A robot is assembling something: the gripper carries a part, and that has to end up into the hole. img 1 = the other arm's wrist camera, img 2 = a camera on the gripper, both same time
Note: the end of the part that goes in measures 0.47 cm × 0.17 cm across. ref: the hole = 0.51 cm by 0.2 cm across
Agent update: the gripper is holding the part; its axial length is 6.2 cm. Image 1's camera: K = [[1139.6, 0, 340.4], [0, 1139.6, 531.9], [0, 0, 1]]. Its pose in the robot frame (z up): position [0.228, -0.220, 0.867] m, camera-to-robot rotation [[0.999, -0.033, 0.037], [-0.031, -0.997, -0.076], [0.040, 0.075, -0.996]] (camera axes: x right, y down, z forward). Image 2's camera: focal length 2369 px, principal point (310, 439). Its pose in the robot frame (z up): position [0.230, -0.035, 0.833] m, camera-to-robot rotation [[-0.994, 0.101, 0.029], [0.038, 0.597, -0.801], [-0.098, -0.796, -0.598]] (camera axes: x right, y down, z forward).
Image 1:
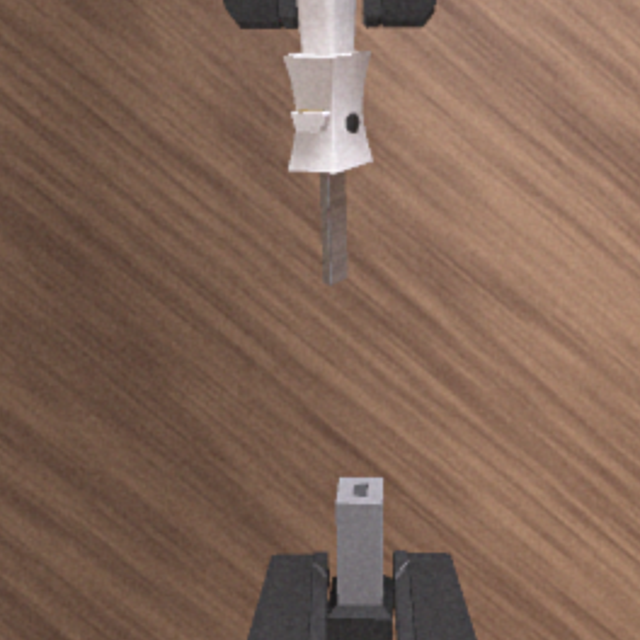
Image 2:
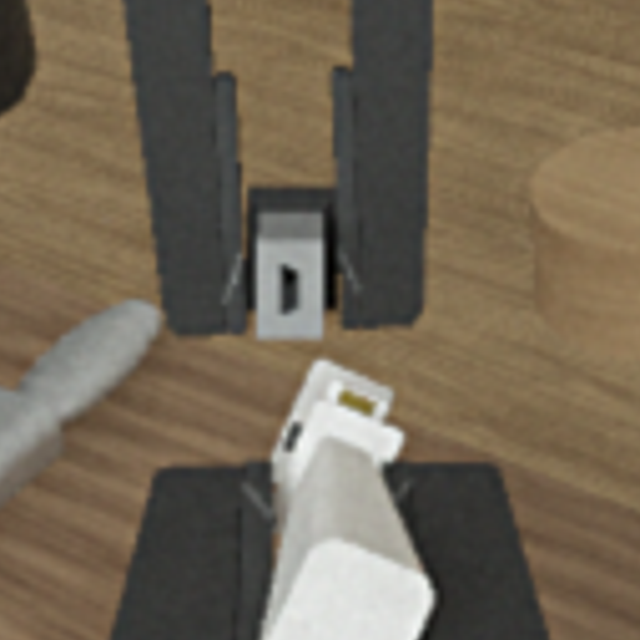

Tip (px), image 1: (334, 281)
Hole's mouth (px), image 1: (360, 490)
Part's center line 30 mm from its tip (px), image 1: (327, 30)
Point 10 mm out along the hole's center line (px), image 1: (359, 422)
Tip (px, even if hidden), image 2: (326, 391)
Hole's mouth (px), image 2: (290, 290)
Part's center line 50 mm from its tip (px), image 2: (337, 576)
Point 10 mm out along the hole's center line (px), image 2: (289, 313)
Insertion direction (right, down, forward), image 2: [0.00, -0.28, 0.96]
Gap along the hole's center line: 29 mm
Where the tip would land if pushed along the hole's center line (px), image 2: (324, 315)
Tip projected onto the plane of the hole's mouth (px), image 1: (337, 483)

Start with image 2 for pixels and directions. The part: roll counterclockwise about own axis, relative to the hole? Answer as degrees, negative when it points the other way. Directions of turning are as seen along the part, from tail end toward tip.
-24

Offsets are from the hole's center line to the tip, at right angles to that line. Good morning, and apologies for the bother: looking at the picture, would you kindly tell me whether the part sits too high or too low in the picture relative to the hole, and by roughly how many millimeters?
Too low, by 2 mm

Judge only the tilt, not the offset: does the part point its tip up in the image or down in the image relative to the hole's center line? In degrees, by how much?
Down, 1°

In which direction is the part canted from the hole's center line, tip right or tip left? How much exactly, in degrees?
0°
